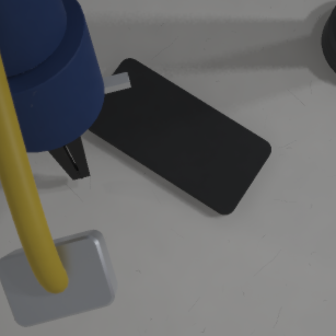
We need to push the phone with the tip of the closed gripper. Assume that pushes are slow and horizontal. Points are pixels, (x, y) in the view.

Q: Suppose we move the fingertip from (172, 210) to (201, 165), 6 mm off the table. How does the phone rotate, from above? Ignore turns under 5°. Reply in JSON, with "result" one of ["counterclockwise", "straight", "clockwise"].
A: {"result": "counterclockwise"}
